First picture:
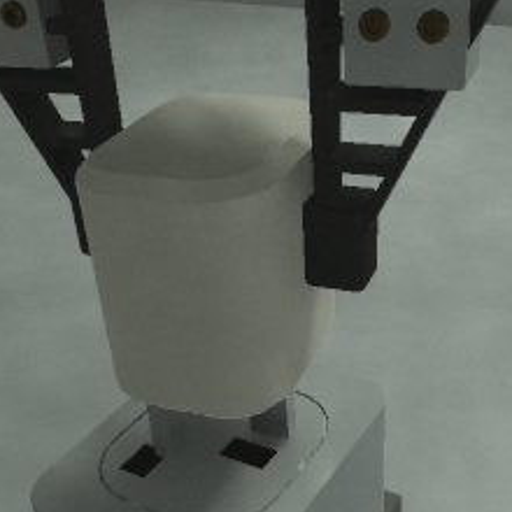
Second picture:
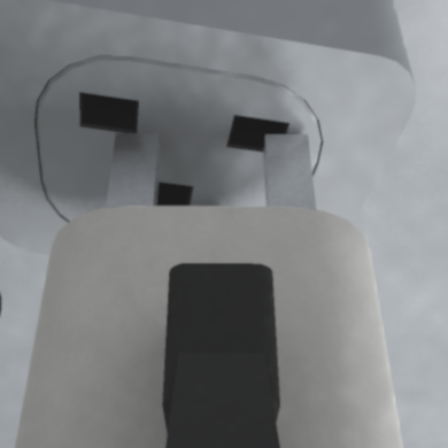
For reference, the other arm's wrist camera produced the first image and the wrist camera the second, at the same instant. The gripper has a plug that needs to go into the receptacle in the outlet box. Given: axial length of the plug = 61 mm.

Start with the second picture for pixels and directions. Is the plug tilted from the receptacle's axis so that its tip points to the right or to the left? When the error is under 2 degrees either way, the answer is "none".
none
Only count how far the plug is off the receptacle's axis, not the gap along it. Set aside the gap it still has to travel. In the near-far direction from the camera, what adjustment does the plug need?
Move it nearer the camera.
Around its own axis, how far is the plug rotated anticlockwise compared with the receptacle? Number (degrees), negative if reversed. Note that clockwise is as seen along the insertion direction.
+9.3
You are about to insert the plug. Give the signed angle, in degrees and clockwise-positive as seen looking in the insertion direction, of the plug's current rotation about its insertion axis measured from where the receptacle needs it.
-9.3°
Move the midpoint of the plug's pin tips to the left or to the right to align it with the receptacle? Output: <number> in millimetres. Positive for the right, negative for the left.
-5.7
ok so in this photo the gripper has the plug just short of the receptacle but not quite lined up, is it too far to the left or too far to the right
too far to the right
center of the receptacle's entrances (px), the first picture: (216, 441)
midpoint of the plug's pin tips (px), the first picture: (239, 424)
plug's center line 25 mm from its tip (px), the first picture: (227, 318)
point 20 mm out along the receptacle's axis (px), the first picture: (205, 358)
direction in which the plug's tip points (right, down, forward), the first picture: [0.06, 0.83, 0.55]
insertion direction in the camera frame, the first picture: [0.06, 0.83, 0.55]
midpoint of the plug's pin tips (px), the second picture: (211, 188)
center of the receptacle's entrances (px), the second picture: (177, 172)
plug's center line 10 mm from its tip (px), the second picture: (211, 235)
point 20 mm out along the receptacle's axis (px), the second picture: (172, 272)
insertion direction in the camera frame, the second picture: [0.00, -0.86, 0.50]
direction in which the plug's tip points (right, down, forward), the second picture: [0.00, -0.86, 0.51]
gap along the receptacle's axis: 0.8 mm
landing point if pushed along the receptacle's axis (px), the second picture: (211, 185)
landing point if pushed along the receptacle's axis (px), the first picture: (239, 427)
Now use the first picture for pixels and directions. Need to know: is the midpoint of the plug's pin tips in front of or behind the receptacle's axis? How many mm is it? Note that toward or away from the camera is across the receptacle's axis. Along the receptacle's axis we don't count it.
3.6 mm behind
